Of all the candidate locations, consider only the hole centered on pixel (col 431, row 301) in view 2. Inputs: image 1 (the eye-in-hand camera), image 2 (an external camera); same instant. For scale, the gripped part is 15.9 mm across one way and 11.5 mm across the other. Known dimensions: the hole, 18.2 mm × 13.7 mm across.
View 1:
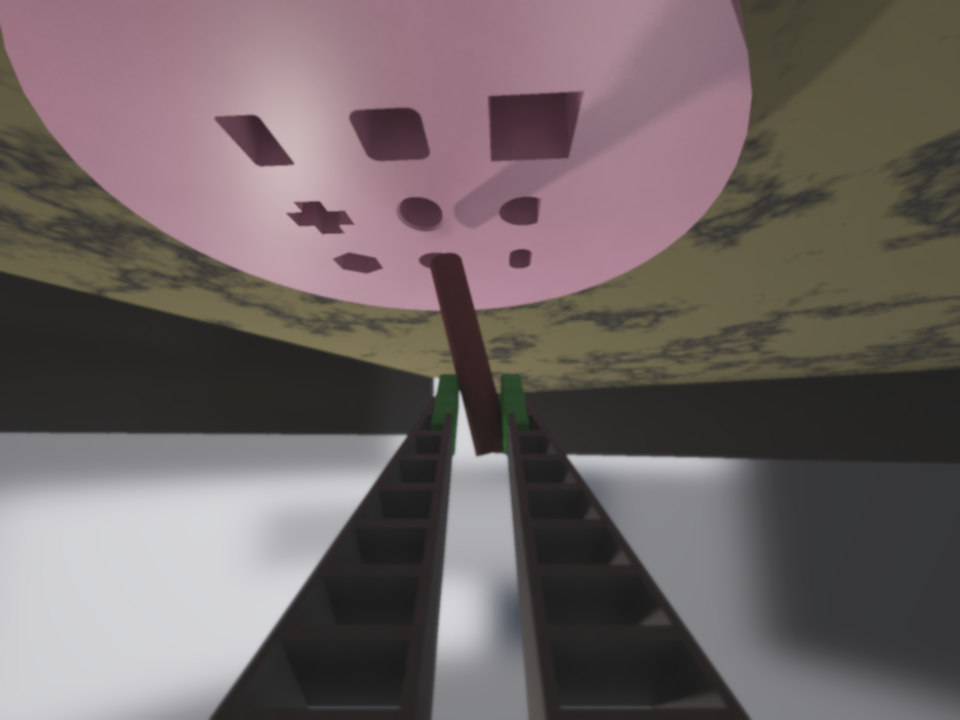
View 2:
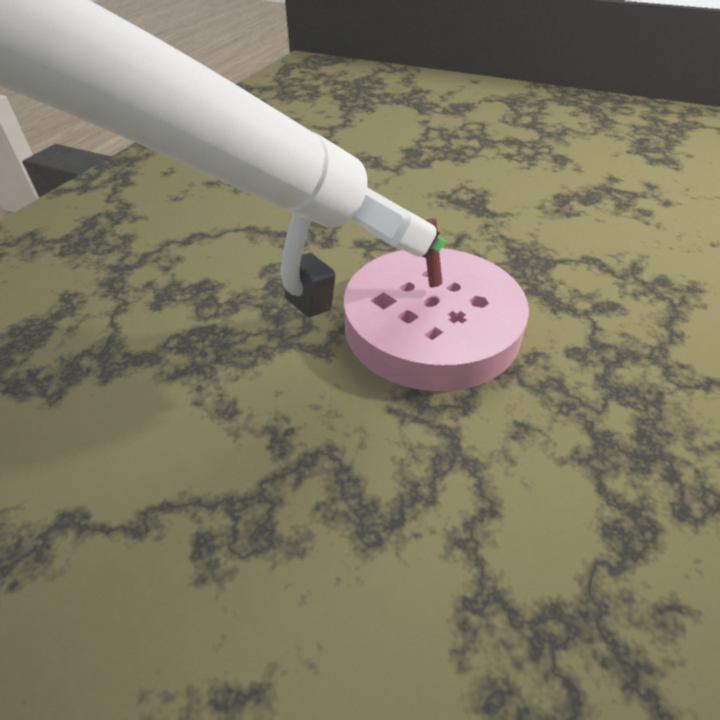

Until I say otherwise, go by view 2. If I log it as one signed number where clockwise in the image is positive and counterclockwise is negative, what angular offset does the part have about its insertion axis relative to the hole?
3°
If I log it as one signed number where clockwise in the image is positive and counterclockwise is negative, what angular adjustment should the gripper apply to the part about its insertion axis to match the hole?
-3°
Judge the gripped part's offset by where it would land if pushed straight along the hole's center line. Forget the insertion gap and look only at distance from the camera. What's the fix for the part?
Move it toward the camera.
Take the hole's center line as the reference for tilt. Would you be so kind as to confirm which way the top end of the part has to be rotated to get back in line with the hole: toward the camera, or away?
Toward
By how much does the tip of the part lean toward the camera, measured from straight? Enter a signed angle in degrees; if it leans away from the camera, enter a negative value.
9°
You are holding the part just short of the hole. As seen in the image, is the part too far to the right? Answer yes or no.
Yes
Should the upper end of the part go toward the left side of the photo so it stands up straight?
No
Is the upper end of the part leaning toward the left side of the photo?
Yes
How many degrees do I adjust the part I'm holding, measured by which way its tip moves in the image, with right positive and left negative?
-11°
